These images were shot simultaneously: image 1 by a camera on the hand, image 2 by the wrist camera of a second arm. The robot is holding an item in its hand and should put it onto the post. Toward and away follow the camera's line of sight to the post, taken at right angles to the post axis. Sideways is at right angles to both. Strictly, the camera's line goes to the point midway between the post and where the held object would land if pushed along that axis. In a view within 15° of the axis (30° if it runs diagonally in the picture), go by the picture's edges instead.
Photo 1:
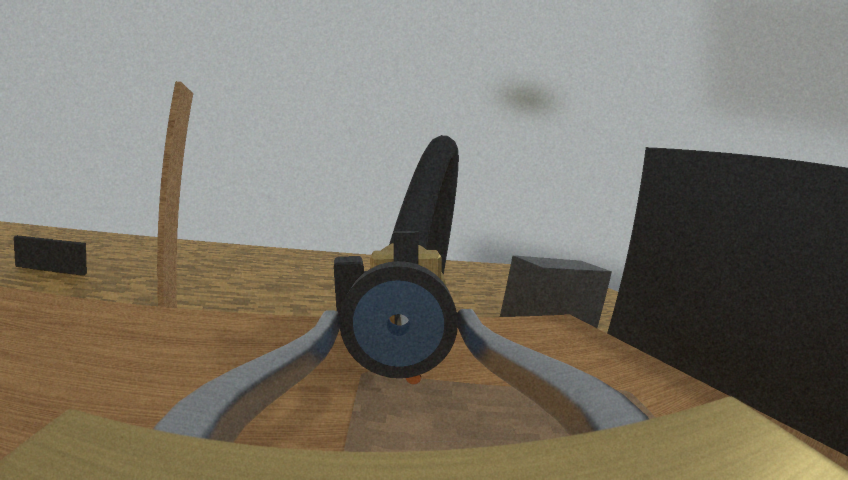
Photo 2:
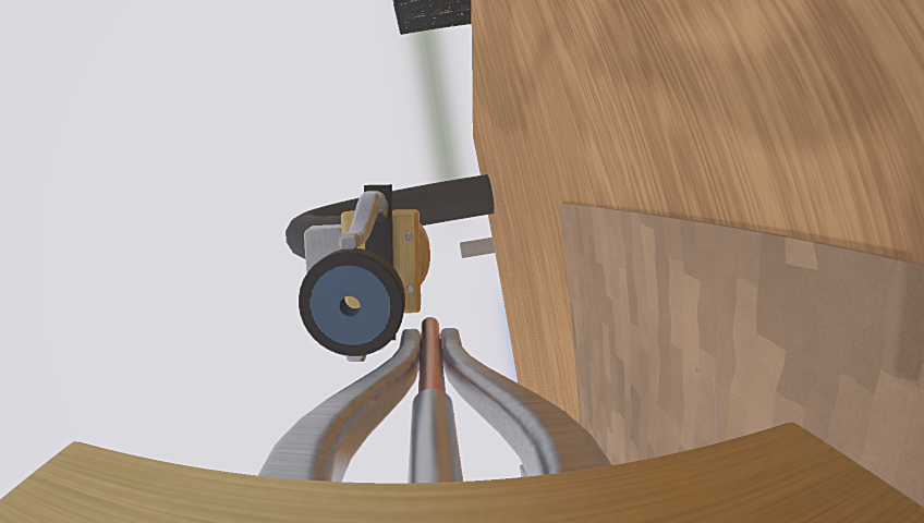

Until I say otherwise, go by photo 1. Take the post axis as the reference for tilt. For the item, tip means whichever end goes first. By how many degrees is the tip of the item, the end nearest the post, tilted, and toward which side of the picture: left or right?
2° to the right
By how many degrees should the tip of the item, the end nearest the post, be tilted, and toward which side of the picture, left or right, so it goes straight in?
2° to the left
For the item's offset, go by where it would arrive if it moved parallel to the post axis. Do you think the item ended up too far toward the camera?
Yes
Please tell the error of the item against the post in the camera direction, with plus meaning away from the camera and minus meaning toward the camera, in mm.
-31 mm
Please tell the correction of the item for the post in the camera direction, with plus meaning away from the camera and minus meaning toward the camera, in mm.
+31 mm
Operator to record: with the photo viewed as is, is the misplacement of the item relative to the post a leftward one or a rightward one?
Leftward
